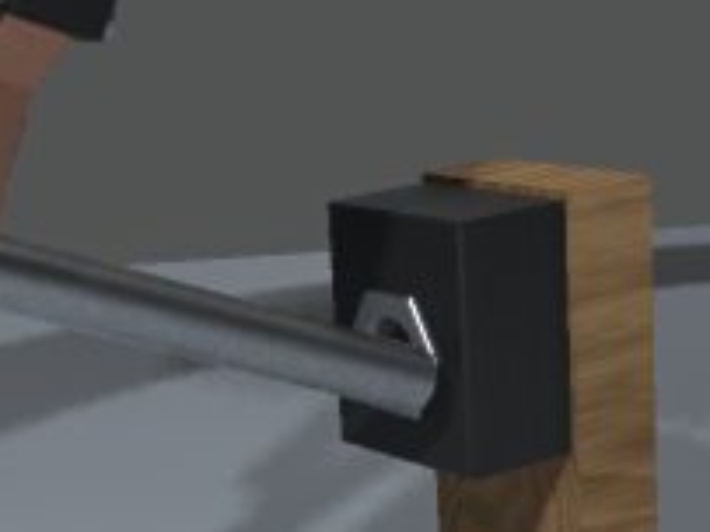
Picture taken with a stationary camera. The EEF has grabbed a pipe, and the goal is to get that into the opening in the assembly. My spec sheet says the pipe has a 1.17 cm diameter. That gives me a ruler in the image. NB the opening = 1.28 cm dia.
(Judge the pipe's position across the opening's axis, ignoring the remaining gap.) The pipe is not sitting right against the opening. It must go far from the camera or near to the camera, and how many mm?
Far from the camera, by 11.5 mm.
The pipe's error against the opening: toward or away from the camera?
Toward
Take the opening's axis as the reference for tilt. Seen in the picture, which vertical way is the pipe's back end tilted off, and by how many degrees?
Up, 23°
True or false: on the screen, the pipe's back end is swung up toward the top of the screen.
True
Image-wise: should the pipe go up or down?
Up
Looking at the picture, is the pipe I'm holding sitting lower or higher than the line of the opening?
lower
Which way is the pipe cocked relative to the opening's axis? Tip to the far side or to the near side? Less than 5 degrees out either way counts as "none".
none
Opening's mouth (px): (389, 354)
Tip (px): (414, 380)
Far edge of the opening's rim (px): (369, 360)
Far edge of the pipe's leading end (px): (393, 384)
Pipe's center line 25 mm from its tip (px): (300, 350)
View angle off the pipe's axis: 52 degrees
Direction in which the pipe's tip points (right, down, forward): [0.82, 0.20, 0.54]
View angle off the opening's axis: 53 degrees
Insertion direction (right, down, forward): [0.82, -0.20, 0.54]
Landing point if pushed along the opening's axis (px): (435, 374)
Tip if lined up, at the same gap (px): (368, 359)
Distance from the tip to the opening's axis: 12.7 mm
